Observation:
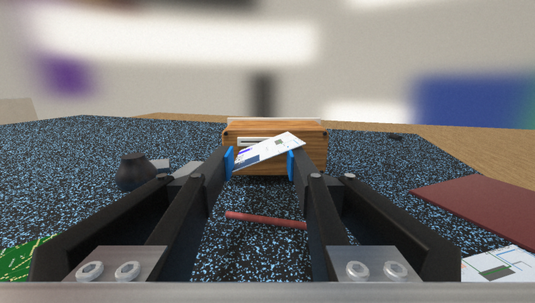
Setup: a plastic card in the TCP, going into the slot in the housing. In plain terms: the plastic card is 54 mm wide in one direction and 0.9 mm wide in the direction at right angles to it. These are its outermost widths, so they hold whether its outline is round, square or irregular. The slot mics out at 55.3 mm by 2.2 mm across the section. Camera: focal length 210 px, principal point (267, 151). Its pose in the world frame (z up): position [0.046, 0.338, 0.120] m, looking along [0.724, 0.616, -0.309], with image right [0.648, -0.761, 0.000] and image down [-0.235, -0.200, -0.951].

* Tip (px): (264, 141)
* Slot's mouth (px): (265, 142)
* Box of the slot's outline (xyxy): [240, 141, 290, 143]
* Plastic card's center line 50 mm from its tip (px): (265, 149)
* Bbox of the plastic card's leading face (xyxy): [241, 132, 286, 150]
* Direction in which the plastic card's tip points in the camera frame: [-0.04, -0.18, 0.98]

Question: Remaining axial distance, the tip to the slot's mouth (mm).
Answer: Can't tell exactly at this size: about 0 to 19 mm. A closer look would help.
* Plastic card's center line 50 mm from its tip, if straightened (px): (263, 156)
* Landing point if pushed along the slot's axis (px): (264, 139)

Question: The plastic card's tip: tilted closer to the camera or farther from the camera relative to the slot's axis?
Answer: Farther

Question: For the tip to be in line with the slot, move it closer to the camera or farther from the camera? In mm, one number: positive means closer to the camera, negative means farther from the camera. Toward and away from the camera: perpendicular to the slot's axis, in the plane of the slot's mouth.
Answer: -3.5

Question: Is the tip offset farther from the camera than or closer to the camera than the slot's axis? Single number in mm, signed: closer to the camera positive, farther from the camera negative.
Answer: 3.5

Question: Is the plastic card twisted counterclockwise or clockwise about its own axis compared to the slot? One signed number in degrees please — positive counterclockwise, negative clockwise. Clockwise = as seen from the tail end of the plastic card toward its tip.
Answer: 21

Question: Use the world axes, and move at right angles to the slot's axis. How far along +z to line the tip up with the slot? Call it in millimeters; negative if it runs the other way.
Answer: -3.6

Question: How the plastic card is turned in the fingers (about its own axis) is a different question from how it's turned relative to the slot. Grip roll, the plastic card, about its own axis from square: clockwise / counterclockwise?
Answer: Counterclockwise

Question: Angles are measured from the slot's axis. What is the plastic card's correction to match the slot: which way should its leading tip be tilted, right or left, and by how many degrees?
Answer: Right, 2 degrees

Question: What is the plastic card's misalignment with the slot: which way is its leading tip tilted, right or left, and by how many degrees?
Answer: Left, 2 degrees

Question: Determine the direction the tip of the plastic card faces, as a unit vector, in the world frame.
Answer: [0.73, 0.68, -0.13]

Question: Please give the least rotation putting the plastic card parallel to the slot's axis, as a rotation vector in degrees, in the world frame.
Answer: [5, -6, -3]
